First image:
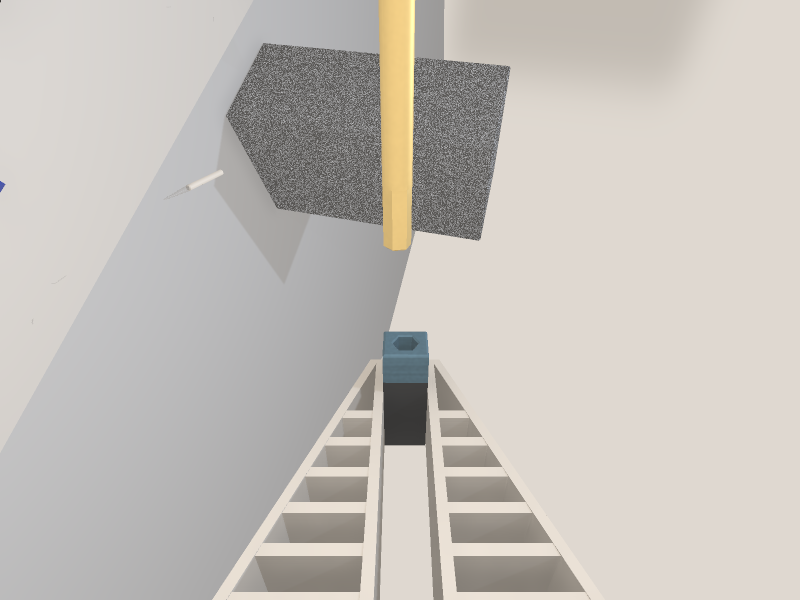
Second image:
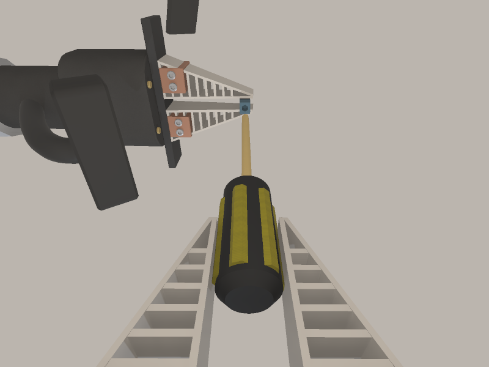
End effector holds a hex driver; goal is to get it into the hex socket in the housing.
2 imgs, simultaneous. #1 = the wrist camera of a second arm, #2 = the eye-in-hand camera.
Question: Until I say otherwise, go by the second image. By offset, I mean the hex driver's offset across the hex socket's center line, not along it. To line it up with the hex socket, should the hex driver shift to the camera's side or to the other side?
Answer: the other side
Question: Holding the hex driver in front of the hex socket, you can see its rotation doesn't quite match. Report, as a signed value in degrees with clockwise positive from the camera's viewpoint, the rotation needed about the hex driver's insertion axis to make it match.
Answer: +11 degrees
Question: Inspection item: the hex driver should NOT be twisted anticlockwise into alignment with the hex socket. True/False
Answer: True
